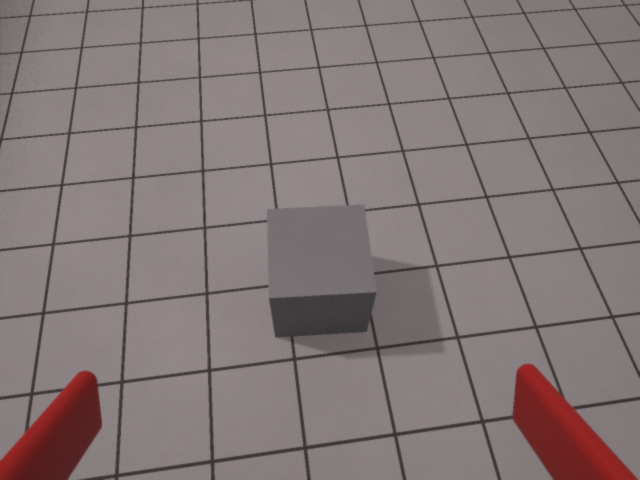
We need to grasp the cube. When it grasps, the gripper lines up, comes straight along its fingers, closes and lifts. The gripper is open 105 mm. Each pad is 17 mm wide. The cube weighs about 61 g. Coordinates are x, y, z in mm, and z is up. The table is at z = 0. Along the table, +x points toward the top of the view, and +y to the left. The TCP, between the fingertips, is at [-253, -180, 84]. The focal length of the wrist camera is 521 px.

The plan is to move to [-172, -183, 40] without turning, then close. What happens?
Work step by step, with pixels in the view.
Open fingertips: [189, 228] and [446, 225]
Their height above the table: 40 mm
Way in: clear.
The fingers overlap it by 10 mm from their tips.
Width at the pads: 40 mm
Once gripped, the pads press on it head-on.
Weight: about 61 g
Center of mass: [318, 272]
The pads can hold that.
Answer: It's held firmly, and lifts cleanly.

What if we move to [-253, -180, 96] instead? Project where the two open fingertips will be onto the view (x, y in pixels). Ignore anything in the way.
[84, 386] and [528, 378]
